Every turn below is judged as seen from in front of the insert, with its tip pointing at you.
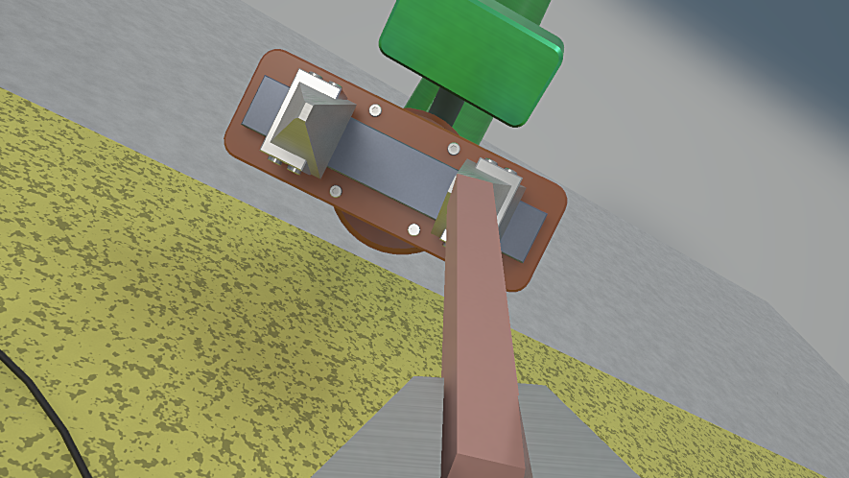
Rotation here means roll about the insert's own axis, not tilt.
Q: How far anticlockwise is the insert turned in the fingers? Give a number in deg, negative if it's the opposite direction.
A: 12
